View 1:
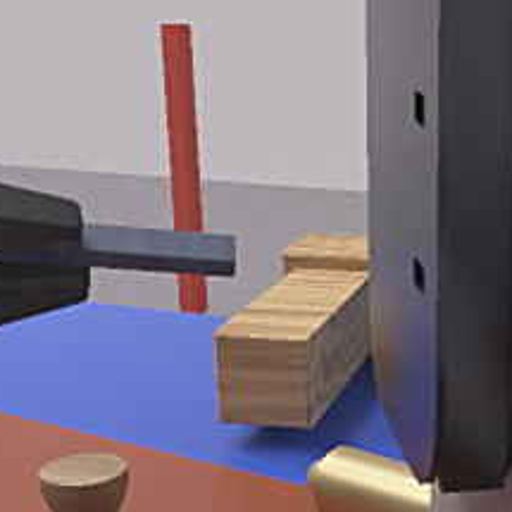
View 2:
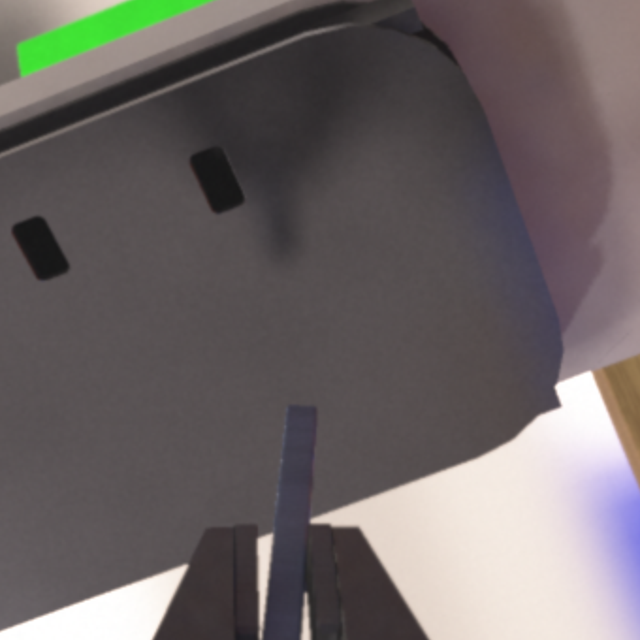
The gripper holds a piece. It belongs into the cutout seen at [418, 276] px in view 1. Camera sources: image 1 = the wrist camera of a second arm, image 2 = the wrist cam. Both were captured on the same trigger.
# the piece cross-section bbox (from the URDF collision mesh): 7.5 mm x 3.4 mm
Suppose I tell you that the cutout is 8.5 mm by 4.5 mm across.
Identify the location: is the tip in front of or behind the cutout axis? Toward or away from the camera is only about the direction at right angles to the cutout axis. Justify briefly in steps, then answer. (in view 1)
View 1: tip at (235, 256), cutout at (418, 276)
View 2: tip at (301, 432), cutout at (217, 180)
Let g be the gap along the axis, d the offset away from view 1's camera, and s the offset downward in view 1
s ≈ -4.0 mm
In view 1 it looks 29.3 mm out along the axis: 0.98 g + 0.18 d = 29.3
In view 2 it looks 27.9 mm out along the axis: 0.38 g + 0.73 d - 0.57 s = 27.9
Solving: g = 25.9 mm, d = 21.6 mm
Answer: Behind
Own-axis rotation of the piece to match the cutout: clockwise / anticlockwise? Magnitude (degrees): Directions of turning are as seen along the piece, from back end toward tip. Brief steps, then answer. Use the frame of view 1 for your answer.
Across its tip, its midline runs from (234, 265) to (236, 247)
Matched to the cutout, that would run from (234, 267) to (236, 246)
So it's rolled about 24° clockwise
Answer: Anticlockwise, 24 deg
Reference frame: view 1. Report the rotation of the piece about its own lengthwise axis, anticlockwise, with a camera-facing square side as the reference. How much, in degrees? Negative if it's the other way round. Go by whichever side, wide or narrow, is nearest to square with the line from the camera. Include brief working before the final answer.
Across its tip, its midline runs from (234, 265) to (236, 247)
Square to the camera, that would run from (234, 267) to (236, 245)
So it's rolled about 36° clockwise
Answer: -36
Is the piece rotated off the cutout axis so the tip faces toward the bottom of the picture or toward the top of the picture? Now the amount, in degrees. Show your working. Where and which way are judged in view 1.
Tip at (235, 256)
20 mm back along its center line: (104, 246)
If it were straight, that would be at (104, 260)
The difference has a component of 13.9 px toward the top of the picture
At about 6.46 px/mm, that's 13.9 / 6.46 = 2.2 mm
Its back end leans asin(2.2 / 20) = 6° that way, so its tip points toward the bottom of the picture
Answer: Down, 6 deg
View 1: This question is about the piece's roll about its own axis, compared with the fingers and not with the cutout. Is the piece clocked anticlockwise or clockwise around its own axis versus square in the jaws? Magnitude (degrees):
0 deg
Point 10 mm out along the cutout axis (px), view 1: (351, 279)
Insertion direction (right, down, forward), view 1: [0.97, -0.06, 0.23]
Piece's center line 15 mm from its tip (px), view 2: (293, 521)
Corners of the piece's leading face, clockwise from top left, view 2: (286, 404), (317, 406), (315, 460), (284, 459)
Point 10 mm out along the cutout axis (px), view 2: (216, 212)
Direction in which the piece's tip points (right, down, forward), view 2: [0.02, -0.44, 0.90]
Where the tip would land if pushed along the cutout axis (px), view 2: (292, 322)
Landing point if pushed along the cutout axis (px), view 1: (394, 252)
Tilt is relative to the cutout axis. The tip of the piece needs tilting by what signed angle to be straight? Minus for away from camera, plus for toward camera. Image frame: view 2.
-3°
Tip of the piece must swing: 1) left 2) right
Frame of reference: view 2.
1
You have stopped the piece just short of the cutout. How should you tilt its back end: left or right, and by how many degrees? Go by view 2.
Right, 6°
